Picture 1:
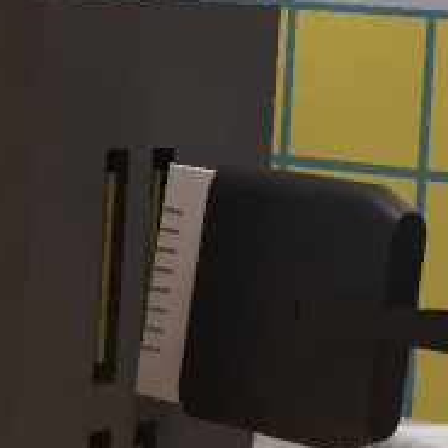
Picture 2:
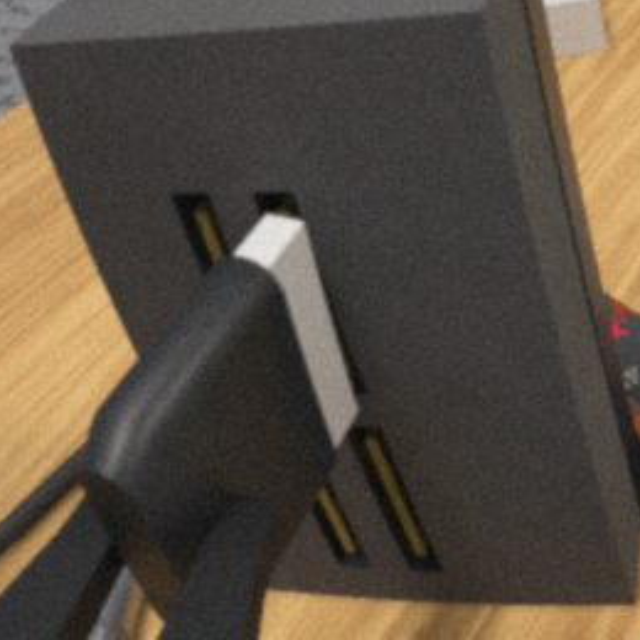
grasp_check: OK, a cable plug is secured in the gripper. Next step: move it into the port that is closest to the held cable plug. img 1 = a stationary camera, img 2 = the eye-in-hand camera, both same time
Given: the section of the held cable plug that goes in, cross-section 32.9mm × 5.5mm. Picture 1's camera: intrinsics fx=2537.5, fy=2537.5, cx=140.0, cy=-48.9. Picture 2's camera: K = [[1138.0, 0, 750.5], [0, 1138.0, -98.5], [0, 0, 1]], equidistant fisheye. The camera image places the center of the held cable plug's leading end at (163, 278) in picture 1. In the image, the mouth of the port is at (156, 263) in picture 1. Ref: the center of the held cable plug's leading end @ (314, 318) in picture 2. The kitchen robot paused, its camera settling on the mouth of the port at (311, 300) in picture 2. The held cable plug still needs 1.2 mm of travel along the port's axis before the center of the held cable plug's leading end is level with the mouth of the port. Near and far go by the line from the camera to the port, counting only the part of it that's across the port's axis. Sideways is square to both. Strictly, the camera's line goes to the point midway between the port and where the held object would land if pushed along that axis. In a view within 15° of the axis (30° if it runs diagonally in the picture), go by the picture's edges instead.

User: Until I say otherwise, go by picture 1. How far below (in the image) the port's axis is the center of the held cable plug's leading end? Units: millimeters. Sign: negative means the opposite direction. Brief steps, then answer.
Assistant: Leading end at (163, 278), port at (156, 263)
Gap along the axis ≈ 1.2 mm
Pushed straight in, it lands at (156, 277)
Its miss has a component of 14.5 px toward the bottom of the picture
Scale that way ≈ 7.01 px/mm
Offset = 14.5 / 7.01 = 2.1 mm
Answer: +2.1
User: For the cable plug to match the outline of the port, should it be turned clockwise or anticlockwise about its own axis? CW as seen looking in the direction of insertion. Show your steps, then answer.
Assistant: Across its leading end, its midline runs from (146, 393) to (180, 165)
Matched to the port, that would run from (153, 393) to (173, 164)
So it's rolled about 6° clockwise
Answer: anticlockwise
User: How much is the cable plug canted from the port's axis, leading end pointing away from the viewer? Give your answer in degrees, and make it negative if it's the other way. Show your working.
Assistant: Leading end at (163, 278)
20 mm back along its center line: (270, 300)
If it were straight, that would be at (284, 295)
The difference has a component of 11.6 px toward the viewer
At about 3.53 px/mm, that's 11.6 / 3.53 = 3.3 mm
Its tail end leans asin(3.3 / 20) = 9° that way, so its leading end points away from the viewer
Answer: +9
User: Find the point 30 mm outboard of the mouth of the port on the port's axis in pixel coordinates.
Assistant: (340, 288)
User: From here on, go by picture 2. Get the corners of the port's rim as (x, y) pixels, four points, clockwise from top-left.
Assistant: (251, 192), (293, 191), (368, 395), (329, 394)
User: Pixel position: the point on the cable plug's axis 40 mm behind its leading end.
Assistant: (155, 553)
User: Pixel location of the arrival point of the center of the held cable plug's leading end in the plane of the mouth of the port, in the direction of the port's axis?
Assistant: (317, 312)
